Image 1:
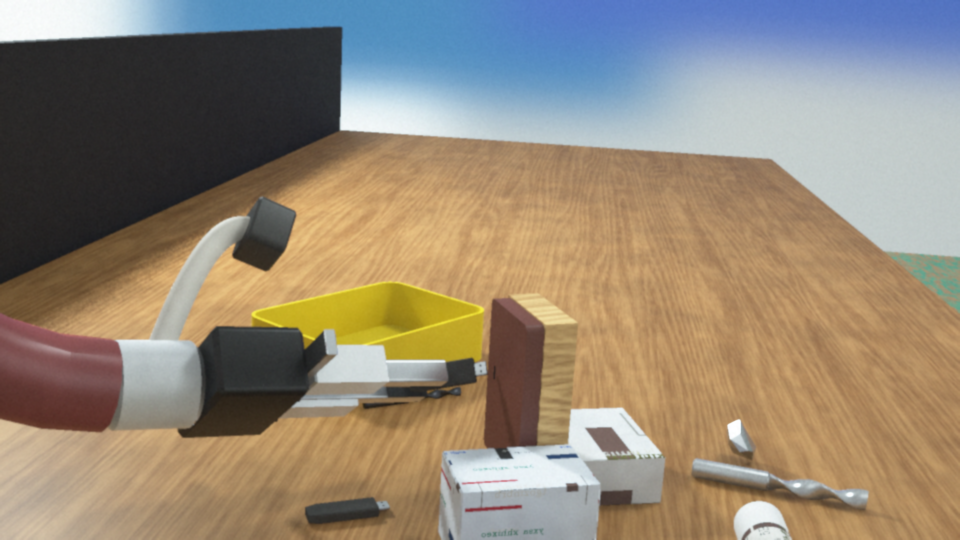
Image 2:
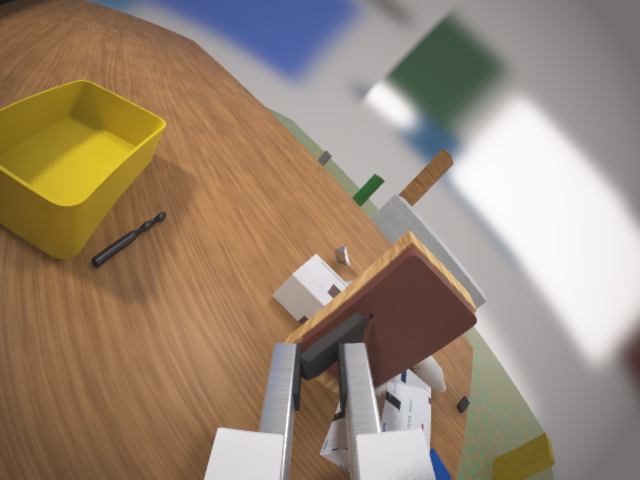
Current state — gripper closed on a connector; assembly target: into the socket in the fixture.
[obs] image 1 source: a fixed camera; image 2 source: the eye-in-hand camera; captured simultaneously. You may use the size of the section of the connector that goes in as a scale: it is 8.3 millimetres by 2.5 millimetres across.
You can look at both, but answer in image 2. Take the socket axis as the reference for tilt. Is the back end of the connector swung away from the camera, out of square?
No

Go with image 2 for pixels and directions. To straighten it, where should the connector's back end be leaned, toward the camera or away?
It should be leaned away from the camera.

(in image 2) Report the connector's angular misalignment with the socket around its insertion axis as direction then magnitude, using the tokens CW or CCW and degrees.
CCW 40

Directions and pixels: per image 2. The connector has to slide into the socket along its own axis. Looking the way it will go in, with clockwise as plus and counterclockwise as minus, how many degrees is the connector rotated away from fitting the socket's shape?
-40°

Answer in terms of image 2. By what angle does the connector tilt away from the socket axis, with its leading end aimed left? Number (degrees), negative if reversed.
-27

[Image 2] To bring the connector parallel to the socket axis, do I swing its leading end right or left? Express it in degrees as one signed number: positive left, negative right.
+27

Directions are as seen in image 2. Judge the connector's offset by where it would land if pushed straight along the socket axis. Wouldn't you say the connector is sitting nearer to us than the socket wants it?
Yes

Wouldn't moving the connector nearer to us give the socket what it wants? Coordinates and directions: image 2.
No
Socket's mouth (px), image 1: x=494, y=372
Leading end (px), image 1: x=486, y=368
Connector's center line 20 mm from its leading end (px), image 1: x=453, y=373
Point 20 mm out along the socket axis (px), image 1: x=461, y=374
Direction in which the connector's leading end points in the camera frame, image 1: [0.98, -0.17, -0.12]
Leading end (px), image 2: x=367, y=319
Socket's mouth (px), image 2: x=367, y=319
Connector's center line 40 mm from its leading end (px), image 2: x=314, y=360
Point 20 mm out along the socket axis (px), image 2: x=362, y=344
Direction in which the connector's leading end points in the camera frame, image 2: [0.65, -0.21, 0.73]
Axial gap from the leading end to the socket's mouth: 4.4 mm
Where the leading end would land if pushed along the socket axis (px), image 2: x=368, y=314
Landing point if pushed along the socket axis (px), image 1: x=493, y=367

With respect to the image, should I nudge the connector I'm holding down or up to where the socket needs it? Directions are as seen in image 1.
down
